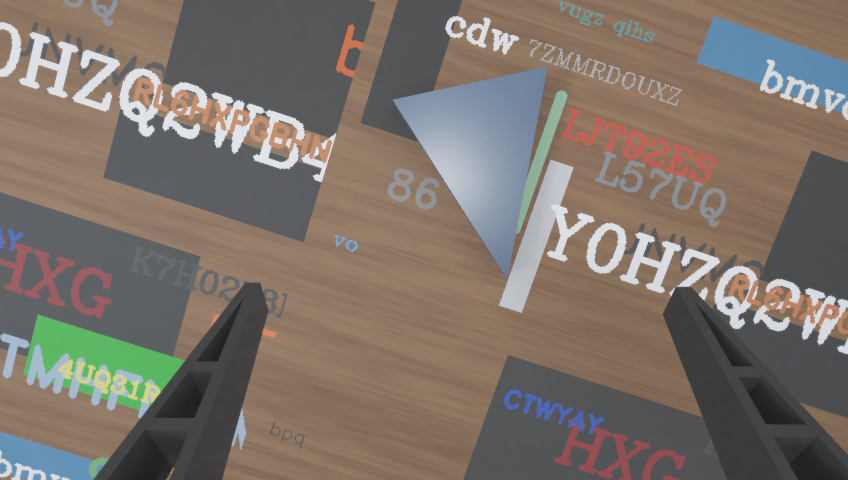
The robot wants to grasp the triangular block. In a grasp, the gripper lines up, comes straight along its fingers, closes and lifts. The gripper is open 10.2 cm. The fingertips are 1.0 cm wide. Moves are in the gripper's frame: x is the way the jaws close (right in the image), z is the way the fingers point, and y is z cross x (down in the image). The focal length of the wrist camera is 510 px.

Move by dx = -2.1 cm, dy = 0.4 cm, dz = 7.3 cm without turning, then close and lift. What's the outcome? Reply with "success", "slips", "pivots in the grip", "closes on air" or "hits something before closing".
success
